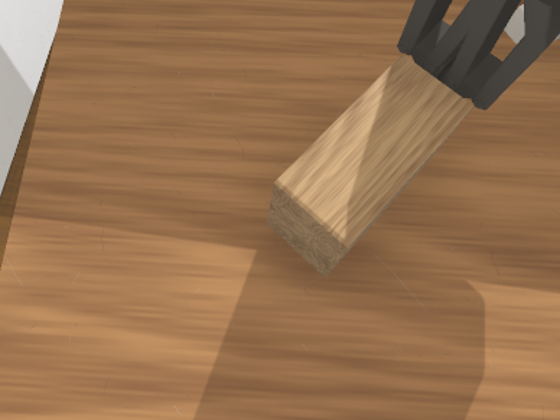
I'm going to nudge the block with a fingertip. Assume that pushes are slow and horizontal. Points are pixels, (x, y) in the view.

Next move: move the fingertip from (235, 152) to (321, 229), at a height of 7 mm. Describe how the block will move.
It slides, and turns counterclockwise by about 50° (seen from above).
